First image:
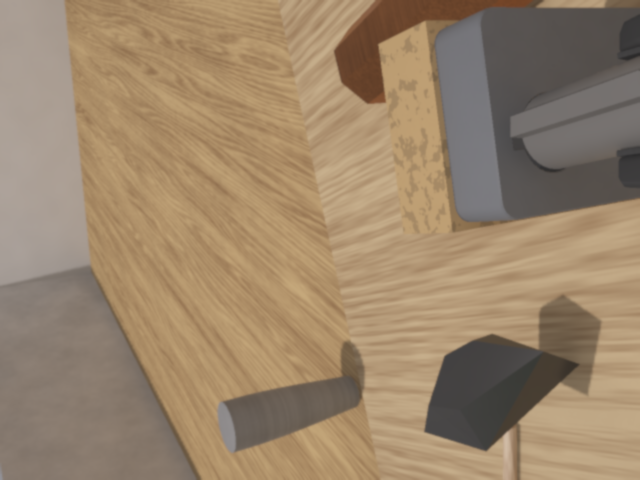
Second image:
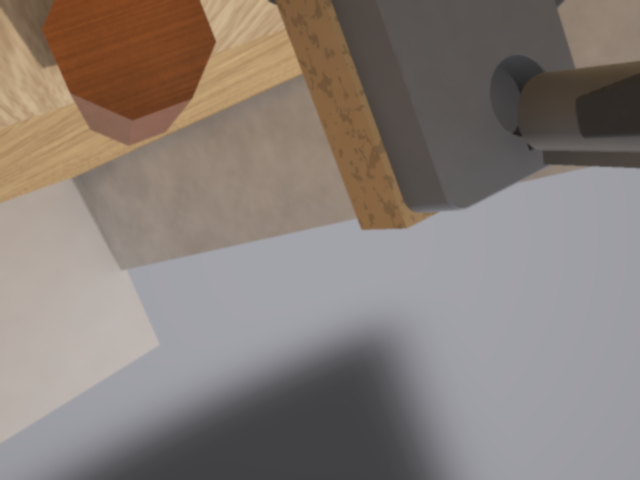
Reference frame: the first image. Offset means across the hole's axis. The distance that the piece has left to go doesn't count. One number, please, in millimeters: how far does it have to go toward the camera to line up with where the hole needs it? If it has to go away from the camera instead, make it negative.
-4.7 mm
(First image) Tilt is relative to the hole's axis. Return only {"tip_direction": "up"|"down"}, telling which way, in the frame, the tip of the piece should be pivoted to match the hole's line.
{"tip_direction": "up"}
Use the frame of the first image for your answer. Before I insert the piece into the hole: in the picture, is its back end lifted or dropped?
Lifted
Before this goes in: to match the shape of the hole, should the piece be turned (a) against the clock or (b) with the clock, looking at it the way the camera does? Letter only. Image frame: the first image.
a
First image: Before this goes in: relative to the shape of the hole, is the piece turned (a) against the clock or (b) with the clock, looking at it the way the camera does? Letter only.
b
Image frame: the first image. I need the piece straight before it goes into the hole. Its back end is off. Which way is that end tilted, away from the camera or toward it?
Toward the camera.
